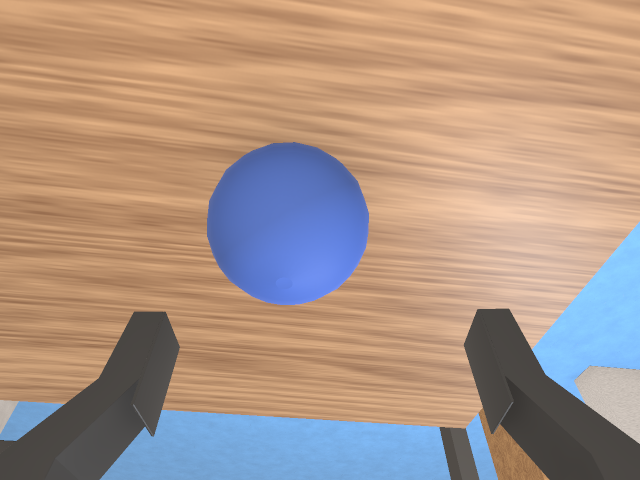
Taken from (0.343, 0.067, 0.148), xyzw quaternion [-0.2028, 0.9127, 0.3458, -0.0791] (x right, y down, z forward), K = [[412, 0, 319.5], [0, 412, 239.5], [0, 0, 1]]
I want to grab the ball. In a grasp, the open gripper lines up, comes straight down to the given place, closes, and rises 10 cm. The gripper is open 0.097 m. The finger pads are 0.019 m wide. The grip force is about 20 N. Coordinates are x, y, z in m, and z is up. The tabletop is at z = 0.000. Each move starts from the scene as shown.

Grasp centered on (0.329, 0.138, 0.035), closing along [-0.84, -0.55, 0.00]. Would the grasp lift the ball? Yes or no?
No

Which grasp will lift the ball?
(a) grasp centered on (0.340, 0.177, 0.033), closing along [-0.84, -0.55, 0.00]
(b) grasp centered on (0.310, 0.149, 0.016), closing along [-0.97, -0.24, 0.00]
(b)

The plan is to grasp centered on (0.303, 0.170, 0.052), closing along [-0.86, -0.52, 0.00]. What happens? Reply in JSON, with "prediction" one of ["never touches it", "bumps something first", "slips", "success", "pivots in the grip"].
{"prediction": "slips"}

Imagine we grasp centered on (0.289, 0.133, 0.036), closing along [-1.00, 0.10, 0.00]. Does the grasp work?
No

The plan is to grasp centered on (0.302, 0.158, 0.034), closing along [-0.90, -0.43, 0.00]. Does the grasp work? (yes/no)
yes
